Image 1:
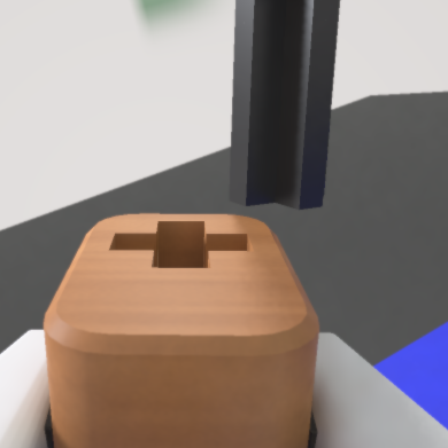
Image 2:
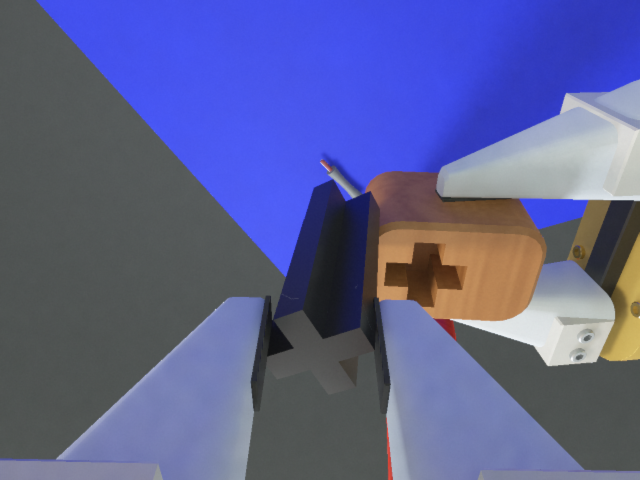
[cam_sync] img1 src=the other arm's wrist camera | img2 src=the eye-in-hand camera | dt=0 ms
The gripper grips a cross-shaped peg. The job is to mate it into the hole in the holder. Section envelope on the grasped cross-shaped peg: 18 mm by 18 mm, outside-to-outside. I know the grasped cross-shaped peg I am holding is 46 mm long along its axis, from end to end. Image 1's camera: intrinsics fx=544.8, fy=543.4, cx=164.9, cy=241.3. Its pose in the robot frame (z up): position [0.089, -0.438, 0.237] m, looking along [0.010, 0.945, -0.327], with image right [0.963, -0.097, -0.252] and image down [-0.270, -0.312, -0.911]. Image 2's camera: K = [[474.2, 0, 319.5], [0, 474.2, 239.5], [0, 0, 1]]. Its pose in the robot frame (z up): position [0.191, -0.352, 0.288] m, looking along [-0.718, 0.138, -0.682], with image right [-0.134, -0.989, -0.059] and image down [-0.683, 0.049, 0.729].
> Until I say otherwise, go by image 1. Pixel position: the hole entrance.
(181, 241)

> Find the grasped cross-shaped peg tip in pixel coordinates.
(277, 198)

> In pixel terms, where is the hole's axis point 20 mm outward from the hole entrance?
(181, 103)

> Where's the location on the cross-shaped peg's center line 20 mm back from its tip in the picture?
(283, 87)

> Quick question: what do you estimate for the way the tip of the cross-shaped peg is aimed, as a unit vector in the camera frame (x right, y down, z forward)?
[0.00, 0.96, 0.28]

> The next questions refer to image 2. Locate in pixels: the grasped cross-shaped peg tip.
(341, 213)

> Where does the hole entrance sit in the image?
(424, 276)

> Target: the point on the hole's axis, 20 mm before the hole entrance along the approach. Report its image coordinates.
(435, 329)

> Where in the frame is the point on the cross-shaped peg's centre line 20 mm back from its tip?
(332, 261)

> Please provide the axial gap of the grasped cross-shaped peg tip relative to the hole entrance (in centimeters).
0.06

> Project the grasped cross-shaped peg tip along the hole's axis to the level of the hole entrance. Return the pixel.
(341, 212)

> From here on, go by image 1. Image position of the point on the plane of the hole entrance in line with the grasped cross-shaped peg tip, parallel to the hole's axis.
(277, 202)

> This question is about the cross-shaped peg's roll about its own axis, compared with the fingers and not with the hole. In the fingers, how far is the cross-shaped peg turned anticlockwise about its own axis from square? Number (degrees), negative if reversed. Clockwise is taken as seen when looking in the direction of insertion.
29

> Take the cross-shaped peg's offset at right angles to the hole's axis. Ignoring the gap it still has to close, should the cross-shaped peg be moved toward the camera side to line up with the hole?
Yes

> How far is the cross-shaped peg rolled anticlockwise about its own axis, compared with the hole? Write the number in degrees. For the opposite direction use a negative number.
29

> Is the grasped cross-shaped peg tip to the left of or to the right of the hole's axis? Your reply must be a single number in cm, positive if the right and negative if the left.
1.55

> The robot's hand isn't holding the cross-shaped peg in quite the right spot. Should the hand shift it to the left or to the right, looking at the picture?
It should shift it to the left.

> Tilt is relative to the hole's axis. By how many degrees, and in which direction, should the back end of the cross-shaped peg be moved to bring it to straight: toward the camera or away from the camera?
3°, toward the camera

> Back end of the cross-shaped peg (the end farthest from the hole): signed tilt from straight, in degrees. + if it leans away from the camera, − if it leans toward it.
3°

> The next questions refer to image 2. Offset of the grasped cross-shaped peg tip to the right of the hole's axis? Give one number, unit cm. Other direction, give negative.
-1.94

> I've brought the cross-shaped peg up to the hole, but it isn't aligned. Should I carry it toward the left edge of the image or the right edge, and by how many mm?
The right edge, 19.4 mm
